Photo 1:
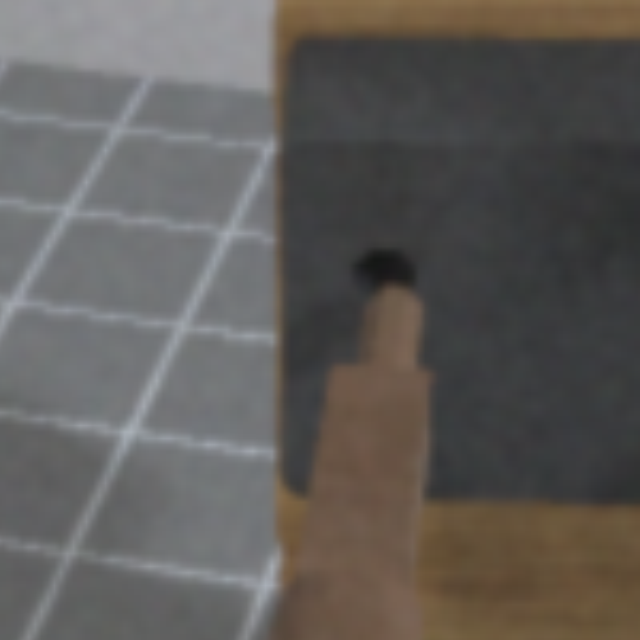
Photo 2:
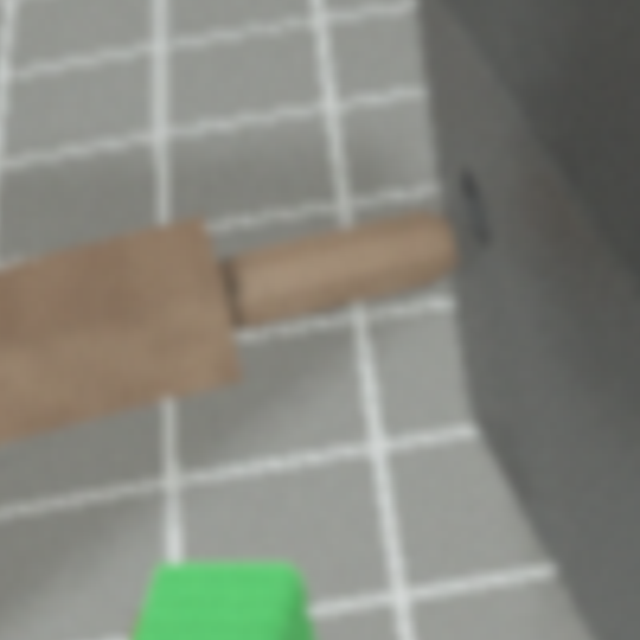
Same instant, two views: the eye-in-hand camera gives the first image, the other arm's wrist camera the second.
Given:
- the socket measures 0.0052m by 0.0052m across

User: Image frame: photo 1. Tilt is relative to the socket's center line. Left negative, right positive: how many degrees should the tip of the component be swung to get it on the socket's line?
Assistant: -5°
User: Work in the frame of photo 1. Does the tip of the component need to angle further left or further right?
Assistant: Further left
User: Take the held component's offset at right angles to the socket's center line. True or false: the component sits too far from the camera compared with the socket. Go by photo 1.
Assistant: True
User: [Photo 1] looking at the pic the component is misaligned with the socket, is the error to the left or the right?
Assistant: to the right
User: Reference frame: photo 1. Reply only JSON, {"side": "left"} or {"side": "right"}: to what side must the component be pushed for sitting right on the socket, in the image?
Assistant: {"side": "left"}
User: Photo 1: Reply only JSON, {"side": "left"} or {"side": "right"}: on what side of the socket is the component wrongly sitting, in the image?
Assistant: {"side": "right"}
